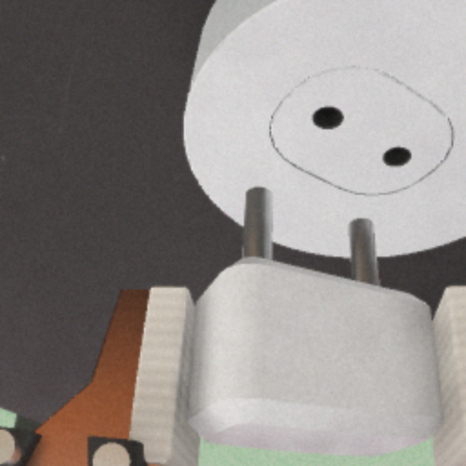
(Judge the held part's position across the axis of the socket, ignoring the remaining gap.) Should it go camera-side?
No.
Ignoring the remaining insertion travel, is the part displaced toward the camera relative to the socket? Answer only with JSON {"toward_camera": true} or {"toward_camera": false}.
{"toward_camera": true}
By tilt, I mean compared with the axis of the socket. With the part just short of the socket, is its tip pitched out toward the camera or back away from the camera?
Out toward the camera
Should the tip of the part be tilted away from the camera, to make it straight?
Yes
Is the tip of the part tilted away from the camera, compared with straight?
No
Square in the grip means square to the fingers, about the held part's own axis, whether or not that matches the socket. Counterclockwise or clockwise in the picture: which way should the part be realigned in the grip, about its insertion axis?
counterclockwise
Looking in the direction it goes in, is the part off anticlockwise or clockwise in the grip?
clockwise
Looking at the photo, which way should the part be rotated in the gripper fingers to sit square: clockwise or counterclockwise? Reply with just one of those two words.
counterclockwise
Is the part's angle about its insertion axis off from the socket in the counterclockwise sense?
Yes.
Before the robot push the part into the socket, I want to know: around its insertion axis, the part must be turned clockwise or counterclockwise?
Clockwise
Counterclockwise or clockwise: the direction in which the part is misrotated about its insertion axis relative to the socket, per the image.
counterclockwise
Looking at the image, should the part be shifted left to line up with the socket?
No
